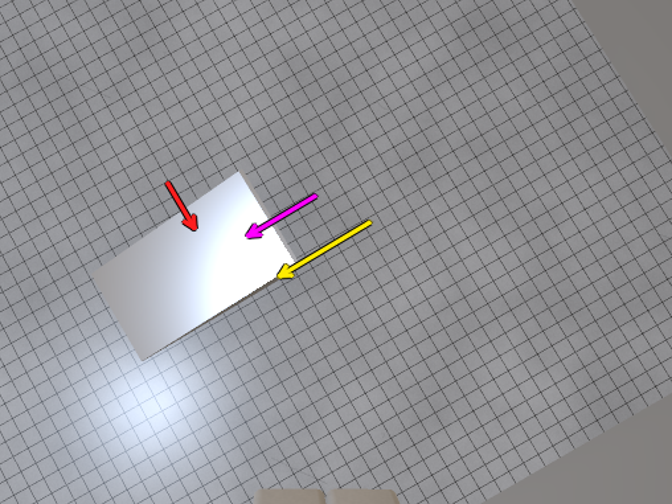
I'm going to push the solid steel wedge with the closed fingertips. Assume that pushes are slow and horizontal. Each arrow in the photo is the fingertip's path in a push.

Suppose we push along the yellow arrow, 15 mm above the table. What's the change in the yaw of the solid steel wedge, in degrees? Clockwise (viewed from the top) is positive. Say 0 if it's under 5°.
21
